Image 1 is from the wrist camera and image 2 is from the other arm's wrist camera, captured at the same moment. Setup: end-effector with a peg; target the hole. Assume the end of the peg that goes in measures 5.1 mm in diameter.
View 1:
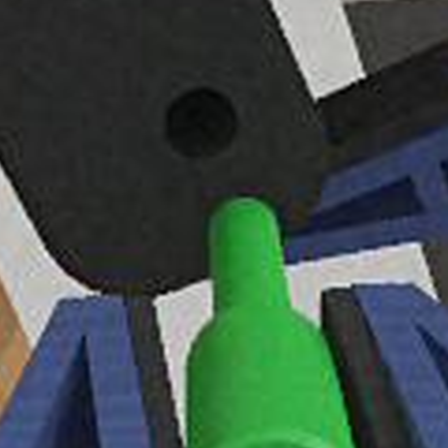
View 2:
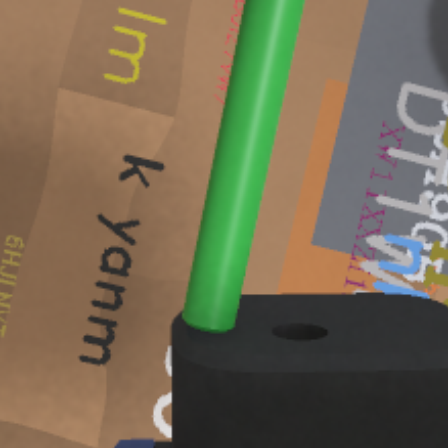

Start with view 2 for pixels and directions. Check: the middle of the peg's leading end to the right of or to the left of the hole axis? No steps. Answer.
Left

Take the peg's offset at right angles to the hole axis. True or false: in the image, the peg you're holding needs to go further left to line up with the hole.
False

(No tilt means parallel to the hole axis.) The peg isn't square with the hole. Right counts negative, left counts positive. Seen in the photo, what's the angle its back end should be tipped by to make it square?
11°

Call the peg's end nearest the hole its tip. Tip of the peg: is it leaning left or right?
Left.

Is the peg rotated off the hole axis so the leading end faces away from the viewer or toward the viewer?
Toward
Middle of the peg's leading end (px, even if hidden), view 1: (243, 229)
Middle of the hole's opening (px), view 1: (200, 123)
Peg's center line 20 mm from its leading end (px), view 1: (250, 299)
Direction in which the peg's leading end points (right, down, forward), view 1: [0.09, -0.32, 0.94]
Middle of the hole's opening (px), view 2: (299, 331)
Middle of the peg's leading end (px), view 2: (206, 325)
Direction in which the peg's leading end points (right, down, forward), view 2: [-0.19, 0.89, 0.41]
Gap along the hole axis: 0.6 mm
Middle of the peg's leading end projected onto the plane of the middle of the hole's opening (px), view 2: (206, 331)
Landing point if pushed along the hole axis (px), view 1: (242, 226)

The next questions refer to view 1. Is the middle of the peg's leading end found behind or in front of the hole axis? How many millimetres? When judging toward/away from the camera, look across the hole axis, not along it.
8.8 mm behind

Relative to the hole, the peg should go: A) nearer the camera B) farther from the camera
A

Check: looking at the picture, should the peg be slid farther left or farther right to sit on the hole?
Farther left

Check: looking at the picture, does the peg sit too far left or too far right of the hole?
Too far right
